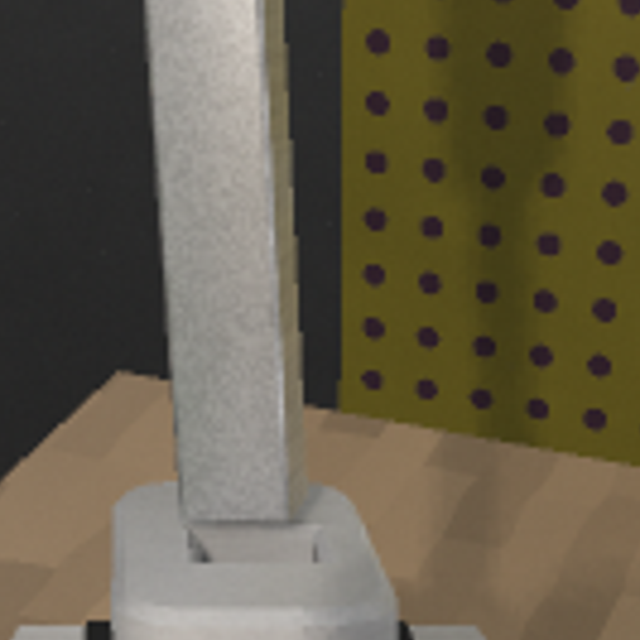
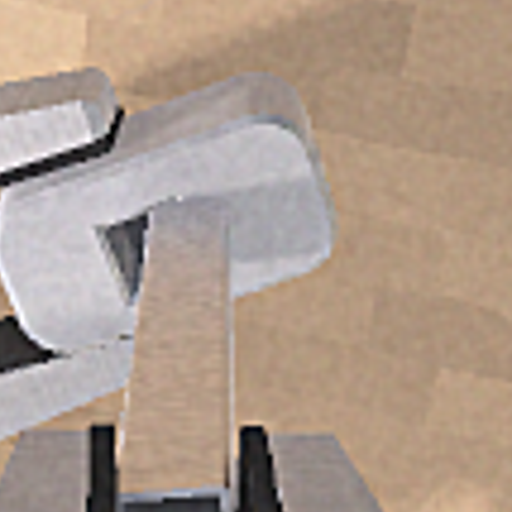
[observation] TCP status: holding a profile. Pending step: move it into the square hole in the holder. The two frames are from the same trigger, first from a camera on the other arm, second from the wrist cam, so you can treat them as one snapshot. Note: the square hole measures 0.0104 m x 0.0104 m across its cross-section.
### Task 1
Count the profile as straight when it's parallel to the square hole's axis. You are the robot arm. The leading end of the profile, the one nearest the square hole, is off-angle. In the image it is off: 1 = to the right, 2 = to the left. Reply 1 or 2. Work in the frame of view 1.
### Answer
1
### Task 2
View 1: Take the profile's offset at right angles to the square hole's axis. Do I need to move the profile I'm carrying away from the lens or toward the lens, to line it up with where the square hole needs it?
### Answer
I need to move it toward the lens.
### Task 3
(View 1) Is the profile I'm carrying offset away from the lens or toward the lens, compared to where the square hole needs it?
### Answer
It's offset away from the lens.
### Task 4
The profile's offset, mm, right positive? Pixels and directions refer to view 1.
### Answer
-1.2 mm
